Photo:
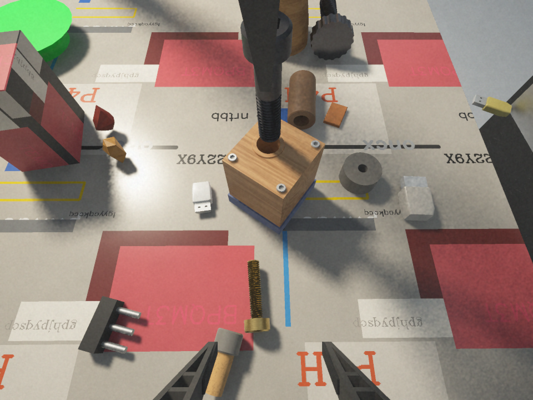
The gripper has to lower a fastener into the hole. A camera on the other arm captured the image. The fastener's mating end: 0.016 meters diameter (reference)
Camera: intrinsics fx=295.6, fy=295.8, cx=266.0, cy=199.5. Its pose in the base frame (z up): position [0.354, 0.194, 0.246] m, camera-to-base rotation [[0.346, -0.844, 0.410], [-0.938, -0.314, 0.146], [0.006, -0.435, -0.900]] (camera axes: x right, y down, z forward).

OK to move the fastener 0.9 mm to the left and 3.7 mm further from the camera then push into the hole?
Not yet. That move goes the wrong way. Shift the fastener 0.9 mm to the left and 3.7 mm nearer to the camera. Then push it straight in.
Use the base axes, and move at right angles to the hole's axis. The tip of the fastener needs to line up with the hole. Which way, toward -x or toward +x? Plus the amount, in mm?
3.8 mm -x
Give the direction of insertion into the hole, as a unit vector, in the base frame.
[0.00, 0.00, -1.00]
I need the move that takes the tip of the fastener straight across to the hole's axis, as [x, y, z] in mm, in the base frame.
[-3.8, -0.3, 0.0]
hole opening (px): (268, 143)
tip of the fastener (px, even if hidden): (269, 134)
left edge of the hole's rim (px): (256, 143)
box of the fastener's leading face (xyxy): [259, 126, 279, 142]
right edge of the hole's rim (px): (280, 144)
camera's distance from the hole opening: 22.1 cm
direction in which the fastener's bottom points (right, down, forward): [0.03, 0.43, 0.90]
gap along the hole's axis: 6.6 mm
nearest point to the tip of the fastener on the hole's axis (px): (268, 138)
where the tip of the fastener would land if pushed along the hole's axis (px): (269, 139)
